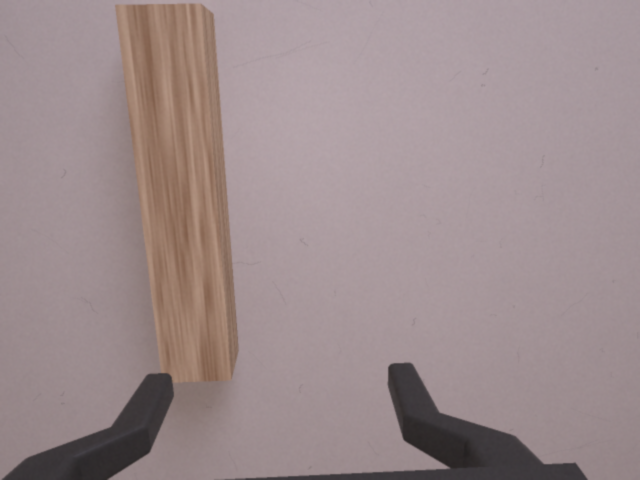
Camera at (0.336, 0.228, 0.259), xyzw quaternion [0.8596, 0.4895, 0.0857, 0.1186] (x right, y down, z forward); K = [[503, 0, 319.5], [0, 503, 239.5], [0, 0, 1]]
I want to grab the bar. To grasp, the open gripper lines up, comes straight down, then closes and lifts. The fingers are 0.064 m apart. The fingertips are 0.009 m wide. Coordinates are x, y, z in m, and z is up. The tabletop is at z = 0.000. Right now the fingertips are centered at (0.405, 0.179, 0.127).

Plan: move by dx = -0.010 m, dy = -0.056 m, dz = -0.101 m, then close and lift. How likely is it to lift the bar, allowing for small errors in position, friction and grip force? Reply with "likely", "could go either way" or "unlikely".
likely
